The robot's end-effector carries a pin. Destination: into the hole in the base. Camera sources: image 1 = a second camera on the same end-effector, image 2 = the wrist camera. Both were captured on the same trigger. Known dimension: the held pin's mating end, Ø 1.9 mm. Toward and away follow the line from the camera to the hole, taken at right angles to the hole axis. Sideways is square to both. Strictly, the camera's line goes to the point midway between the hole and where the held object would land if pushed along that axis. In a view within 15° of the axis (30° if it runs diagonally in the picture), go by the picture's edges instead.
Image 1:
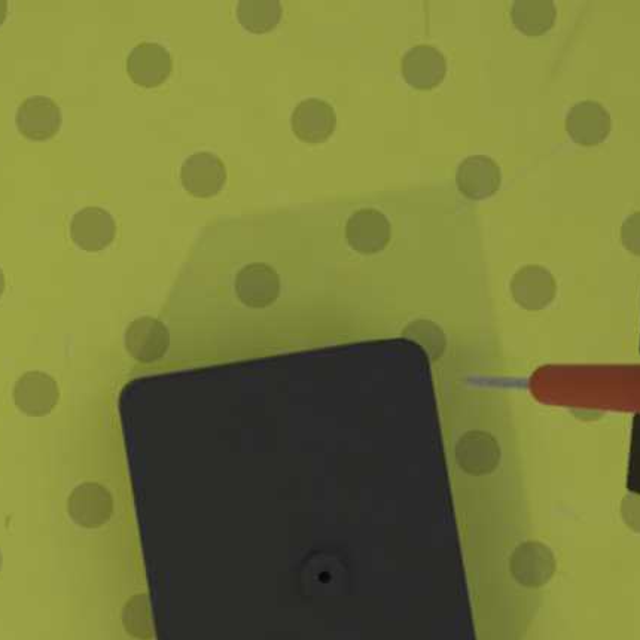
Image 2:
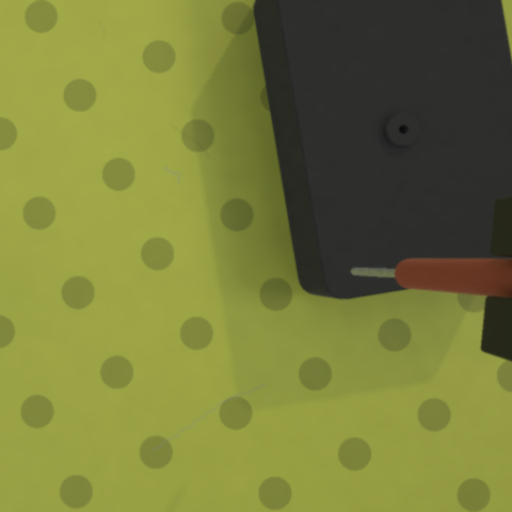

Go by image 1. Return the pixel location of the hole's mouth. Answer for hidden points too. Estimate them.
(324, 577)

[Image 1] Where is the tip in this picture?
(463, 380)

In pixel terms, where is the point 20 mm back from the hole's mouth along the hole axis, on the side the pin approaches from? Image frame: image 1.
(351, 602)

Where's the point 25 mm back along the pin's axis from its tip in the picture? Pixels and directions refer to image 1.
(525, 383)

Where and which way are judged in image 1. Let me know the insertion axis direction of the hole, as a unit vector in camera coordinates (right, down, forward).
[0.00, 0.02, 1.00]

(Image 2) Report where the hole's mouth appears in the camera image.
(403, 129)

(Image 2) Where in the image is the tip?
(350, 271)

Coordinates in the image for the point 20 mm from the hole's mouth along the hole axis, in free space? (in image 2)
(439, 113)

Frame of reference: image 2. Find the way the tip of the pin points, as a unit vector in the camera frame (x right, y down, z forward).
[0.00, 0.02, 1.00]

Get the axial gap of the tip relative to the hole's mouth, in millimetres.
17 mm

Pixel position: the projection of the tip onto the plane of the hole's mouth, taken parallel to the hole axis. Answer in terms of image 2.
(328, 270)

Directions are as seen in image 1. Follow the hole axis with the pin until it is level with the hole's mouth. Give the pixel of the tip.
(430, 379)

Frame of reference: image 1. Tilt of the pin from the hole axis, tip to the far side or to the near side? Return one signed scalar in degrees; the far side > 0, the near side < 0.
0

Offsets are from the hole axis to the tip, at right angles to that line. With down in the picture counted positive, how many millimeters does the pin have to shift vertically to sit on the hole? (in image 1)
44 mm

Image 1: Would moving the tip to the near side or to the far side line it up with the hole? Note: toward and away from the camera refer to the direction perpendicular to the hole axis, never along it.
near side

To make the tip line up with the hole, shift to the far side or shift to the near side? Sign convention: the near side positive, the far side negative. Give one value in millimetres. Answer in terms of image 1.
5

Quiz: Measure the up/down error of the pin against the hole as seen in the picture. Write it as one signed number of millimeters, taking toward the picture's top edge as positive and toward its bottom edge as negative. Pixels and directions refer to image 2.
-33 mm

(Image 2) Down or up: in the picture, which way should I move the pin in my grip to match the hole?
up
